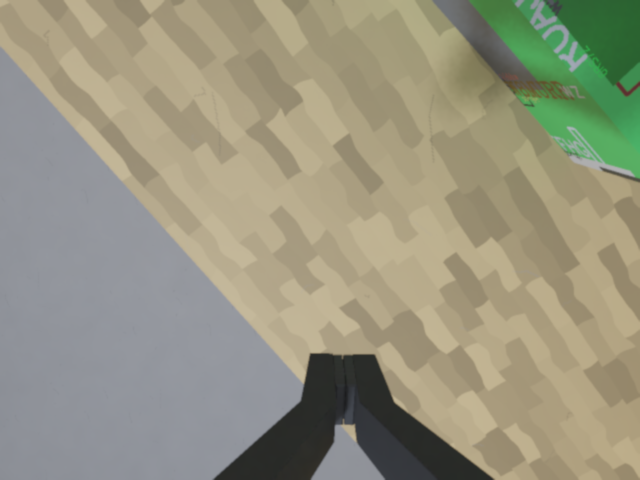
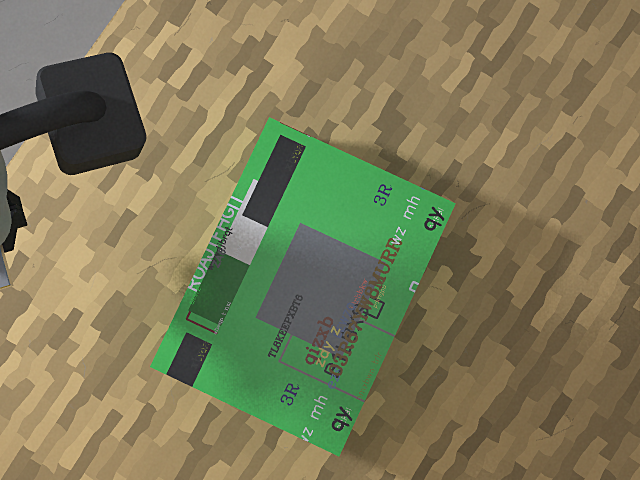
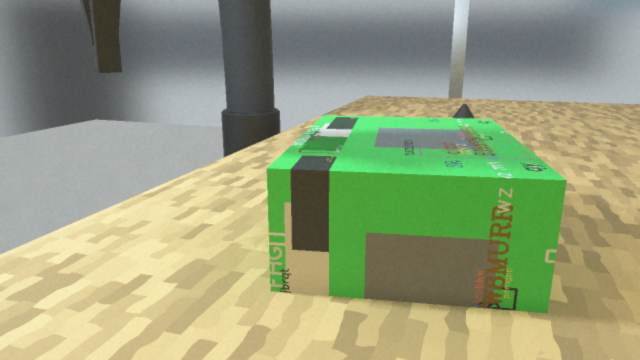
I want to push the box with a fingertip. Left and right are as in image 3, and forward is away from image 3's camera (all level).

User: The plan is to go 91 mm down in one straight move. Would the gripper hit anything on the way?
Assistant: No.
